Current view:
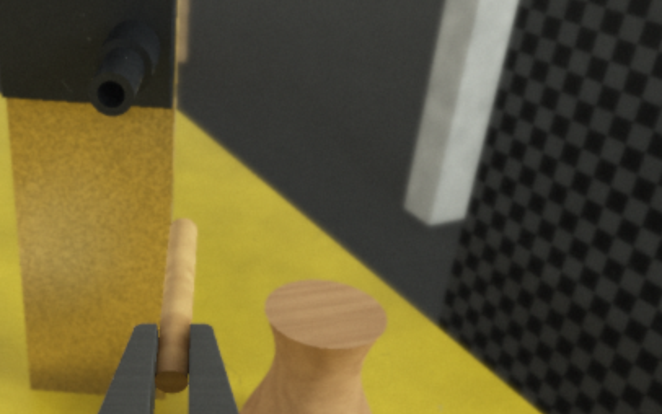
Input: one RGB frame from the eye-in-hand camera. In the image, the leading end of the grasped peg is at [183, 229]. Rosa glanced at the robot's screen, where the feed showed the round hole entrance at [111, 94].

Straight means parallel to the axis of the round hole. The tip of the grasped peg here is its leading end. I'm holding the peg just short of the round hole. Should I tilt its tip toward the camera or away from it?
Away from the camera.
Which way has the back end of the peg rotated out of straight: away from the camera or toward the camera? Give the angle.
Away from the camera, 8°
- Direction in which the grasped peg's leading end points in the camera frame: [0.03, -0.65, 0.76]
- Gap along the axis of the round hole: 28.3 mm
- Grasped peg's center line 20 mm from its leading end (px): [178, 294]
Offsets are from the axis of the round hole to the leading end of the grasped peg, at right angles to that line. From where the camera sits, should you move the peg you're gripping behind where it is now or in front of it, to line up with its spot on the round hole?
In front
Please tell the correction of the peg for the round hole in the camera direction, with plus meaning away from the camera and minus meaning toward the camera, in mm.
-11.9 mm
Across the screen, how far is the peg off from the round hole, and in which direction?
22.9 mm to the right
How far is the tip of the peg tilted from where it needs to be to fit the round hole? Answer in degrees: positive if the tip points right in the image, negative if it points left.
-4°
